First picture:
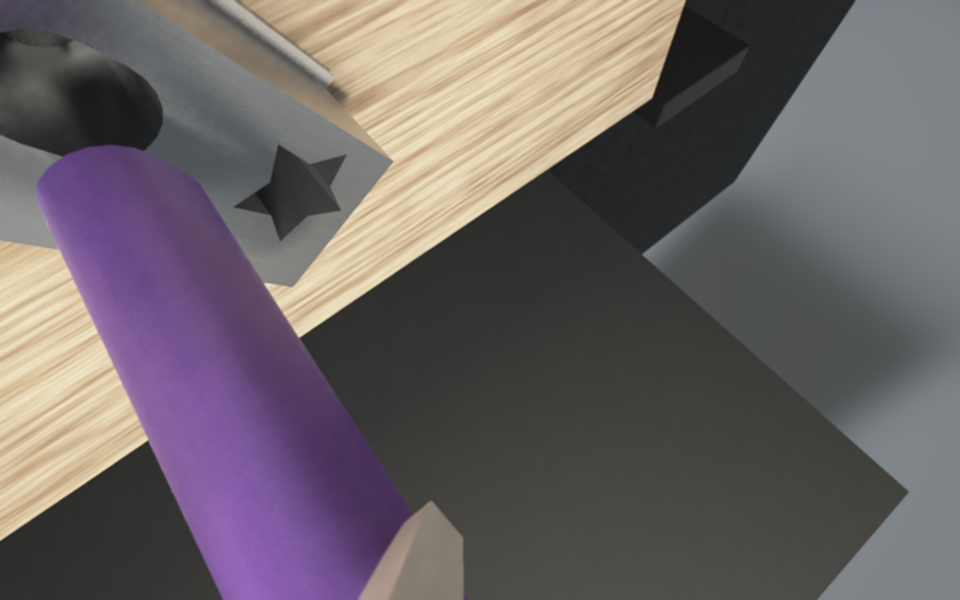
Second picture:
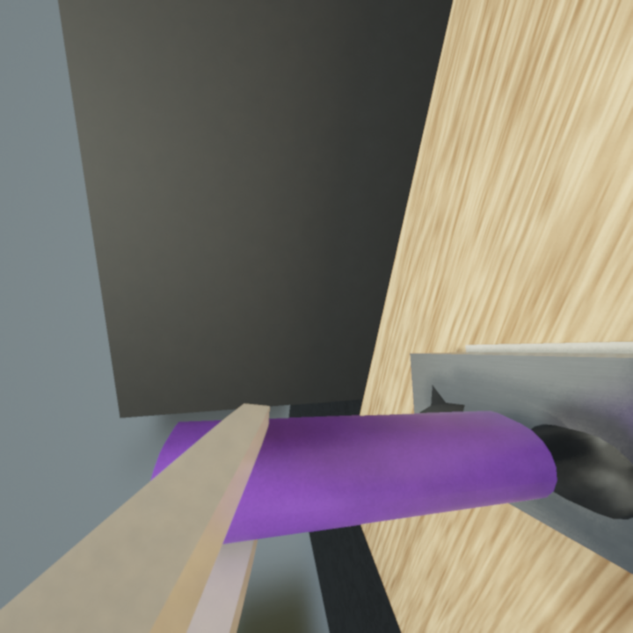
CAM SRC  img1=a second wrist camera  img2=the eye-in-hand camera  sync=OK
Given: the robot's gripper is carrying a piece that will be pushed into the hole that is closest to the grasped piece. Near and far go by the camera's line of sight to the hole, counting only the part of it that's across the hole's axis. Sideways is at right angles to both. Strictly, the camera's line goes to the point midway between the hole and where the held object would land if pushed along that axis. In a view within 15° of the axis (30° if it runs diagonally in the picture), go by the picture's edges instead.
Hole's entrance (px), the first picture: x=74, y=104
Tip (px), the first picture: x=131, y=201
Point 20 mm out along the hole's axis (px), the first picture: x=101, y=153
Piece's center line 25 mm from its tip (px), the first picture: x=174, y=277
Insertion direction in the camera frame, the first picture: [-0.62, -0.70, 0.37]
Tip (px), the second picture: x=506, y=450
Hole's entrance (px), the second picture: x=574, y=466
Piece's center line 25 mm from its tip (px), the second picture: x=455, y=454
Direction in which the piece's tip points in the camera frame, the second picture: [0.97, 0.07, 0.23]
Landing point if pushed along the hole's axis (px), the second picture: x=551, y=442
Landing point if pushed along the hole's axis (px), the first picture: x=96, y=139
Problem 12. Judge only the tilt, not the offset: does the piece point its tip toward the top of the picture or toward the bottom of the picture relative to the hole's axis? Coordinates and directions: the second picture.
Down
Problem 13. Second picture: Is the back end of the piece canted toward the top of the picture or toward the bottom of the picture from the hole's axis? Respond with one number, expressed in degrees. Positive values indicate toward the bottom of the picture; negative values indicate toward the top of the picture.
-3
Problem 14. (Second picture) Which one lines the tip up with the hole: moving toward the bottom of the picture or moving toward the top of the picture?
Down
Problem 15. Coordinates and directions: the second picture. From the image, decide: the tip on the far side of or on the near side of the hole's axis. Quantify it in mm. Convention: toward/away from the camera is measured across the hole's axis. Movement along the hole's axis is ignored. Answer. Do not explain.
3 mm to the far side
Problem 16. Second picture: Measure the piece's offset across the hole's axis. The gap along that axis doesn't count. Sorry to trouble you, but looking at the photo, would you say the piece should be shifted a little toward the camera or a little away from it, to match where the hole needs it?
toward
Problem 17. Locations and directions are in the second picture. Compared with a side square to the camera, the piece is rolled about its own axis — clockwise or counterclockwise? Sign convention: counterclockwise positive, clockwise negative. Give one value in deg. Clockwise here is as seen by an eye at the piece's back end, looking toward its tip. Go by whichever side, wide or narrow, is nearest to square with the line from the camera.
-34
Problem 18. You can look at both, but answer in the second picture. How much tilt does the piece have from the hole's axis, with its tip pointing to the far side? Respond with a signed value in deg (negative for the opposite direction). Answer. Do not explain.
-1
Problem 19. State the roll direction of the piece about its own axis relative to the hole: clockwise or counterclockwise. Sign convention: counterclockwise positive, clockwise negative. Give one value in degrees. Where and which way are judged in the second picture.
-11
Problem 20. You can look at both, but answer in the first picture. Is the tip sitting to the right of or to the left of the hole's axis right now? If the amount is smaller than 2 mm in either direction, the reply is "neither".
neither
